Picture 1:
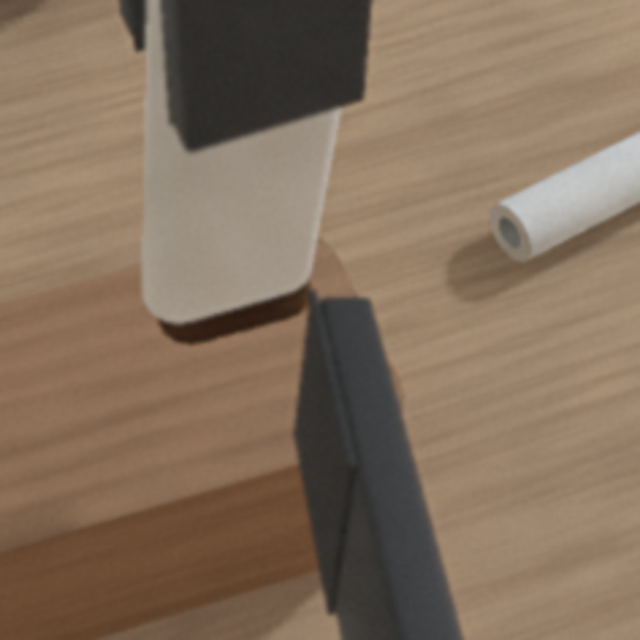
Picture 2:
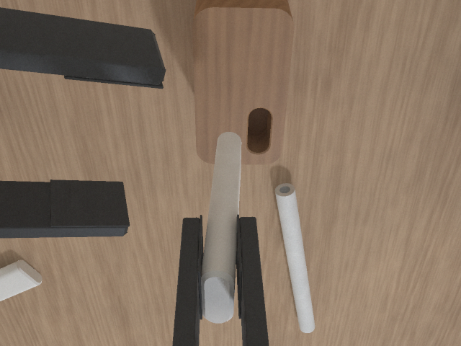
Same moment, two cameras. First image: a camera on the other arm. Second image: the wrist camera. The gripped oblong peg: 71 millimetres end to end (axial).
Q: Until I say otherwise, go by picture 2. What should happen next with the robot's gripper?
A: Swing the gripped oblong peg's rear end 2.7 deg to the right, pivoting on its tip. Shift the gripped oblong peg 1.29 cm to the right and 0.81 cm away from the viewer. Then push it straight in.
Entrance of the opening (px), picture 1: [233, 302]
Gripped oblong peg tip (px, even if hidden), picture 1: [226, 282]
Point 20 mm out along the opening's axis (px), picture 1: [239, 225]
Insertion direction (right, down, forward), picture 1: [0.03, 0.62, 0.78]
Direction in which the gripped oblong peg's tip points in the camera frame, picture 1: [0.02, 0.58, 0.81]
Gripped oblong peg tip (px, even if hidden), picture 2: [229, 154]
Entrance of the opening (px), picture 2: [259, 131]
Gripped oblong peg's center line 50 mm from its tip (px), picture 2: [221, 247]
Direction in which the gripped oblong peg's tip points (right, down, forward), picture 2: [0.05, -0.61, 0.79]
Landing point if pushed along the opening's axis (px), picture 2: [229, 117]
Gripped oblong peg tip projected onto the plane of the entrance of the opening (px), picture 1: [219, 388]
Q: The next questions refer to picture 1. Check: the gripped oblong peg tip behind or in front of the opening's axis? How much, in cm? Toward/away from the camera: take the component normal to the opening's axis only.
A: In front, 1.52 cm
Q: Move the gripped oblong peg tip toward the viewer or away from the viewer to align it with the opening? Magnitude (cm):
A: Away, 1.52 cm
